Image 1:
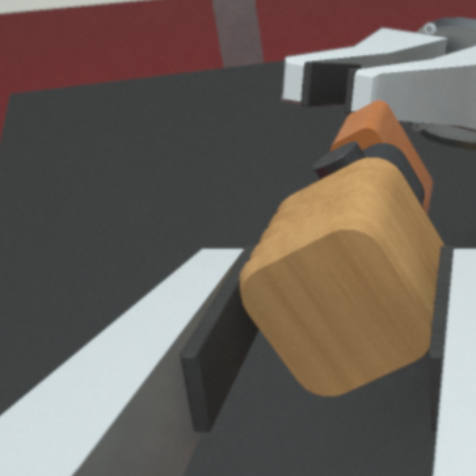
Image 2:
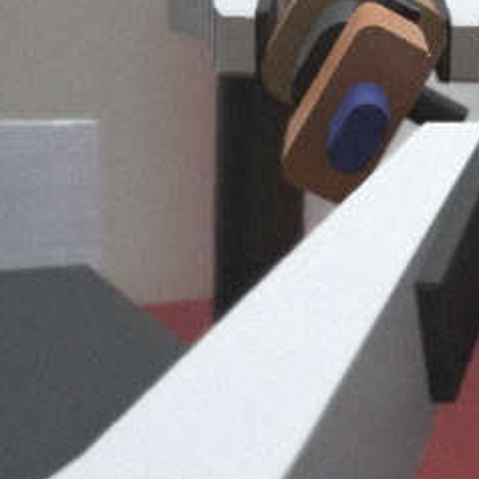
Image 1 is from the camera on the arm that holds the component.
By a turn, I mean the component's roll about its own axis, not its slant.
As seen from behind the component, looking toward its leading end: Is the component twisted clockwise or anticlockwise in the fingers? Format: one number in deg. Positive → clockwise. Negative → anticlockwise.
-28

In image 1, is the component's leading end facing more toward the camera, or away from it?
Away

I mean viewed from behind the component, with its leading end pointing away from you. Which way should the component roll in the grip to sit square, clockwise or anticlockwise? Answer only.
Clockwise
